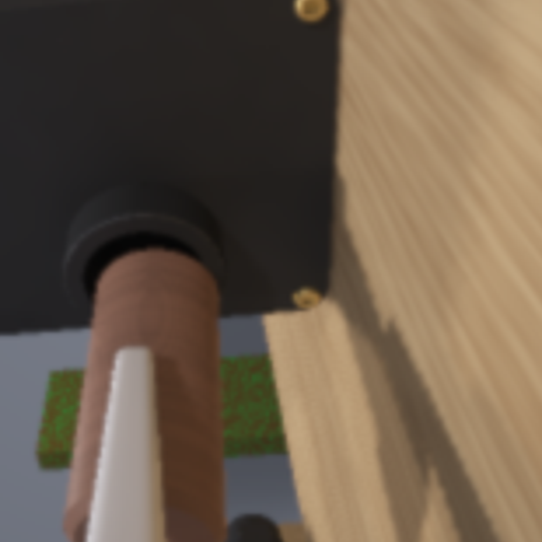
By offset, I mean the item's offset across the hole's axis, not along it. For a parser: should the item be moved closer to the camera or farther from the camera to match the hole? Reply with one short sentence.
It should be moved closer to the camera.

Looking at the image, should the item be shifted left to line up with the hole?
Yes

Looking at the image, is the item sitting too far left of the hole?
No
